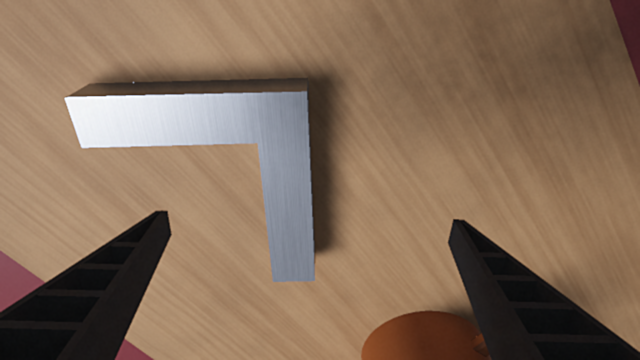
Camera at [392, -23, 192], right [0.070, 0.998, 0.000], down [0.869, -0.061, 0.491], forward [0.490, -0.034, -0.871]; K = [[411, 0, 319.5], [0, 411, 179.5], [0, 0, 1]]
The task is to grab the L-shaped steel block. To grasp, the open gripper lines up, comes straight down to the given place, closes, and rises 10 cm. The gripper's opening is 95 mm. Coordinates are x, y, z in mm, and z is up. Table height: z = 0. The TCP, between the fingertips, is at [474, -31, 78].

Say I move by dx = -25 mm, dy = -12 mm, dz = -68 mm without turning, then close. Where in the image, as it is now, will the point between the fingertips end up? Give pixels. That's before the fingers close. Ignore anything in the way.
[282, 95]

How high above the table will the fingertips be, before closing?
10 mm

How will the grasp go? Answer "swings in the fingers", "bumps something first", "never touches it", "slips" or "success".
bumps something first
